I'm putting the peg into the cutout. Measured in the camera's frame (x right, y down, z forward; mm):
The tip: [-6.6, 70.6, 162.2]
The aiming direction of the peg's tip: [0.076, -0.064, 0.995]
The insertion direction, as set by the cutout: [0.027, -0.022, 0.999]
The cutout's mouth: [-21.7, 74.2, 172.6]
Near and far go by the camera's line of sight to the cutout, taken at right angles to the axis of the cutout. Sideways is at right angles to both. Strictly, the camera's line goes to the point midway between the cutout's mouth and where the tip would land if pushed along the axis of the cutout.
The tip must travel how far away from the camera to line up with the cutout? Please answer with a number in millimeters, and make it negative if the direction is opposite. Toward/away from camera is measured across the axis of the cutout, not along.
7
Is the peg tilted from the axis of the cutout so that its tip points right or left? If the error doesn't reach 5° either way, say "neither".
neither
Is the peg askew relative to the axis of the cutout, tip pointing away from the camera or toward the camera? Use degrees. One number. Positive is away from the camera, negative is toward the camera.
-3
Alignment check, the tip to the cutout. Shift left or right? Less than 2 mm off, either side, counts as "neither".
Left
